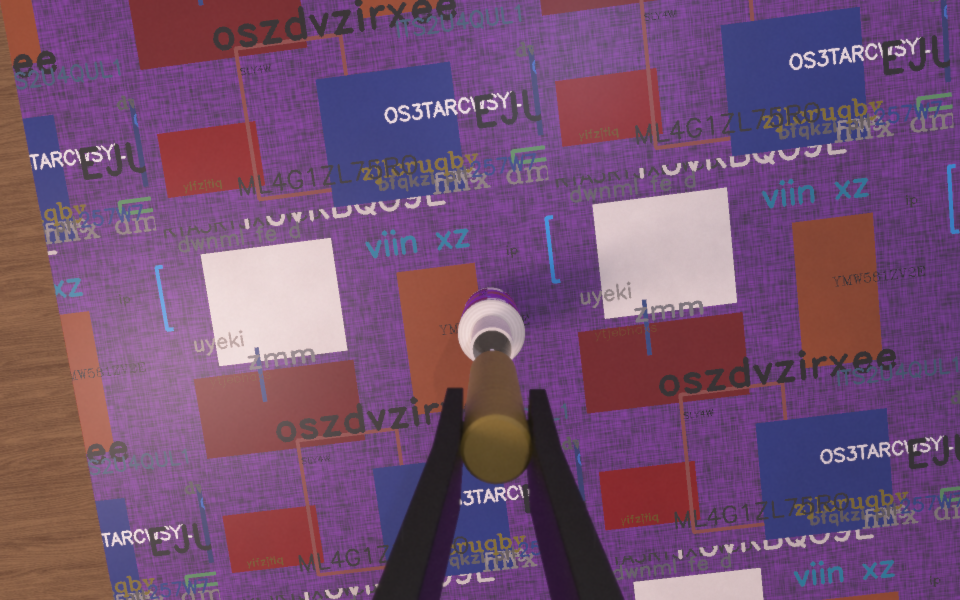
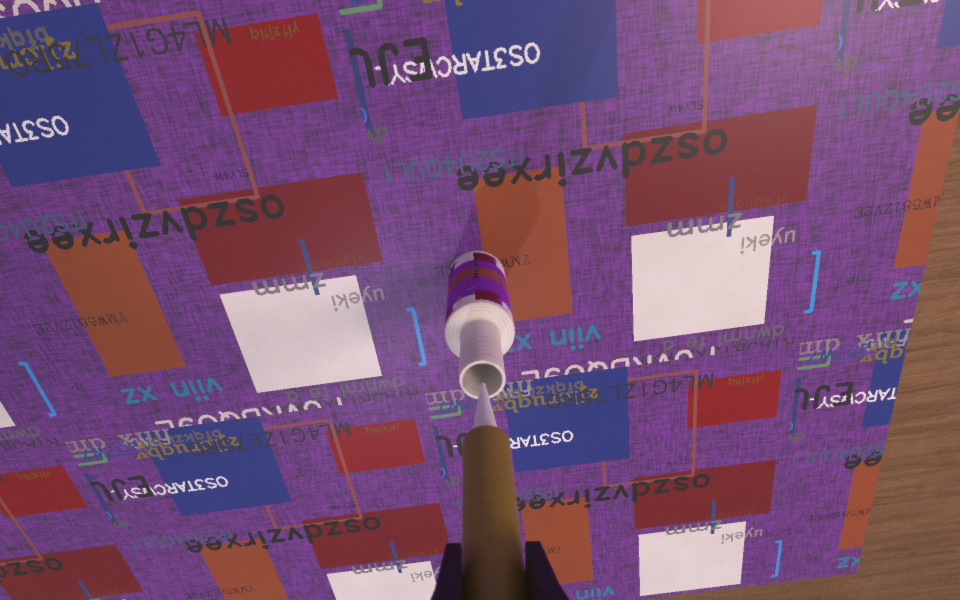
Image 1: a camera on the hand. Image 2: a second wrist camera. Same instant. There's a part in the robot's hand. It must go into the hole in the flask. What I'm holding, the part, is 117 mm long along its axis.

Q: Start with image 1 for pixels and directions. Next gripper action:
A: It's lined up and straight, so push it straight in.
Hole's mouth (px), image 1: (492, 349)
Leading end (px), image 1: (492, 351)
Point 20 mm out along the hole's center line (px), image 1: (492, 358)
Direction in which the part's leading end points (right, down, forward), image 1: [0.01, -0.09, 1.00]
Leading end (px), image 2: (482, 384)
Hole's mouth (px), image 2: (482, 380)
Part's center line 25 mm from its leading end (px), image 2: (484, 419)
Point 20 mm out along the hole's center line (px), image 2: (483, 406)
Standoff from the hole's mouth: 4 mm
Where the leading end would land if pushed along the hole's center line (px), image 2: (482, 380)
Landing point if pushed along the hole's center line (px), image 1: (492, 349)

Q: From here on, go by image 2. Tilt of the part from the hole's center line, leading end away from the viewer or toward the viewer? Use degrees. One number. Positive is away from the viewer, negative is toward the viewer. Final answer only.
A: 0
